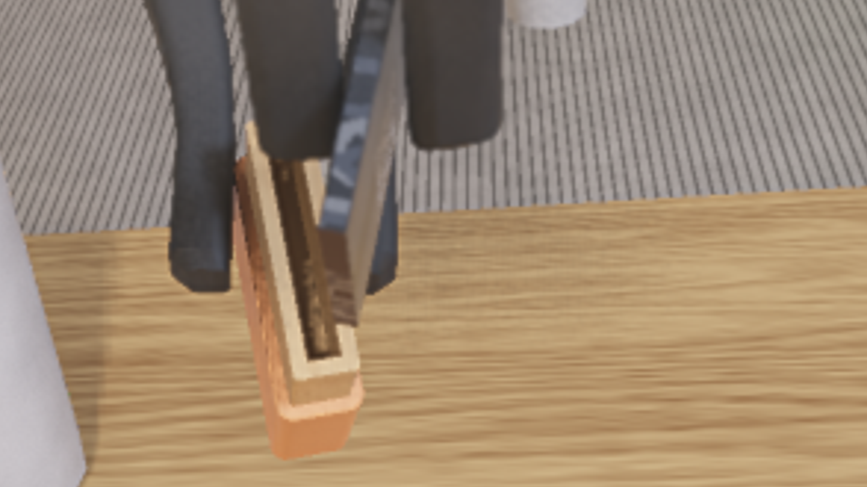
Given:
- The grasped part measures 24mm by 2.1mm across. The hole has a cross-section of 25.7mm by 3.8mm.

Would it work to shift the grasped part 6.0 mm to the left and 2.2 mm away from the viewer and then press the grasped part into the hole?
Not yet. Swing the grasped part's back end 5.3° to the right and 3.5° away from the viewer, pivoting on its leading end. Roll it 22.7° anticlockwise, as seen from its back end. Then make that move, and push it straight in.
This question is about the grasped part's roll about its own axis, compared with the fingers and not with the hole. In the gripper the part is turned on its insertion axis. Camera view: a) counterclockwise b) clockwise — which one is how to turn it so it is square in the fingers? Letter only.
a
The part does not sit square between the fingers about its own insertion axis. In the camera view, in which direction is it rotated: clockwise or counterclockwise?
Clockwise
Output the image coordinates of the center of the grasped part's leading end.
(372, 198)
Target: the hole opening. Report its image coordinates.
(301, 242)
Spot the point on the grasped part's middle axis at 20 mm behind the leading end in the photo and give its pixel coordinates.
(368, 125)
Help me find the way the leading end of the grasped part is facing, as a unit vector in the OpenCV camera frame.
[0.05, 0.30, 0.95]
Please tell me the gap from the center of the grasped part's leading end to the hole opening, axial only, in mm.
24.0
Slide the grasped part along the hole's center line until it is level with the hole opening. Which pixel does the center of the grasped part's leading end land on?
(353, 273)
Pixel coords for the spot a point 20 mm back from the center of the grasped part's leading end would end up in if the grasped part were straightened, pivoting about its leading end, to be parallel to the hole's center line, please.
(394, 115)
